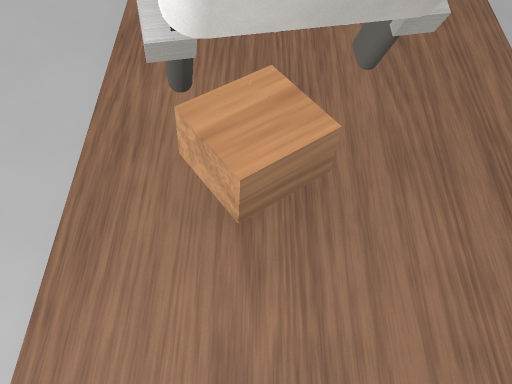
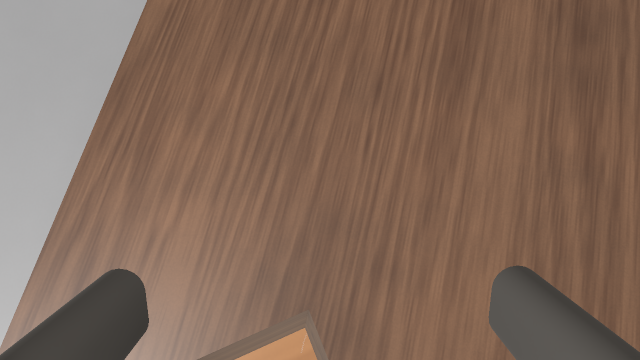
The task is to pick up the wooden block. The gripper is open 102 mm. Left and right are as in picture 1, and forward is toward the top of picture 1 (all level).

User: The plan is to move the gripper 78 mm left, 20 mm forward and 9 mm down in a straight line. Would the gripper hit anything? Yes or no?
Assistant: No
